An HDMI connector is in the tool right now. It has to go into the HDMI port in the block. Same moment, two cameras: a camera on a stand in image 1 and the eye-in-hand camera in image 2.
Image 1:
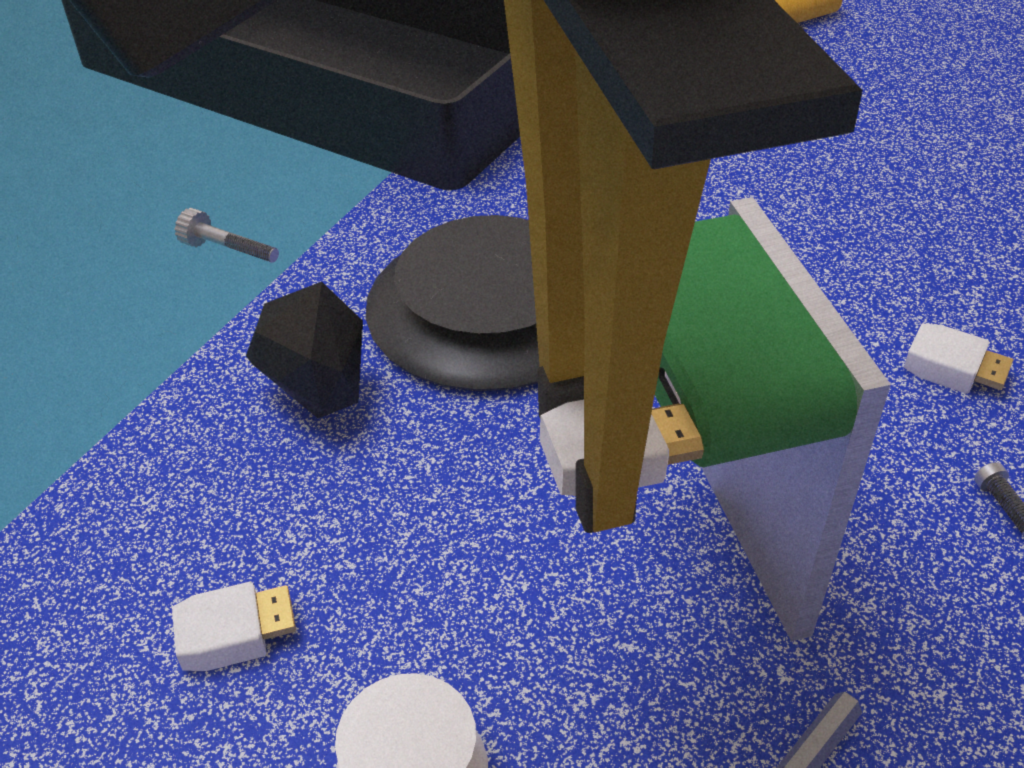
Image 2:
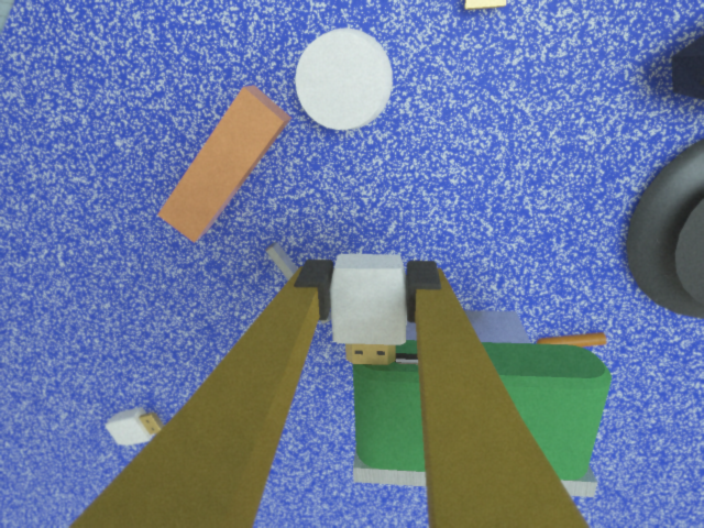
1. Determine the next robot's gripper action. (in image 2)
Move the HDMI connector 12.9 mm right and 1.3 mm farther from the camera. Then slide it straight in.
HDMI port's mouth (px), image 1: (670, 390)
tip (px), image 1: (691, 427)
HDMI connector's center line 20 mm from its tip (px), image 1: (602, 444)
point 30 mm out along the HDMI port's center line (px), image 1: (540, 417)
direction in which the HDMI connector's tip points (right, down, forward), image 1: [0.97, -0.17, 0.19]
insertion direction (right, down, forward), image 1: [0.97, -0.19, 0.17]
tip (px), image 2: (370, 359)
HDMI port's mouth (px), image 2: (415, 358)
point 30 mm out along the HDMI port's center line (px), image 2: (419, 263)
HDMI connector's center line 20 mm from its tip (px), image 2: (369, 299)
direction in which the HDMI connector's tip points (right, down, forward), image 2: [0.04, 0.90, 0.44]
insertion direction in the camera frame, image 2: [0.03, 0.91, 0.41]
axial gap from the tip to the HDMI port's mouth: 0.2 mm
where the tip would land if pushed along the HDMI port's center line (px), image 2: (370, 360)
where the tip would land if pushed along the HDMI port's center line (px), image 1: (692, 427)
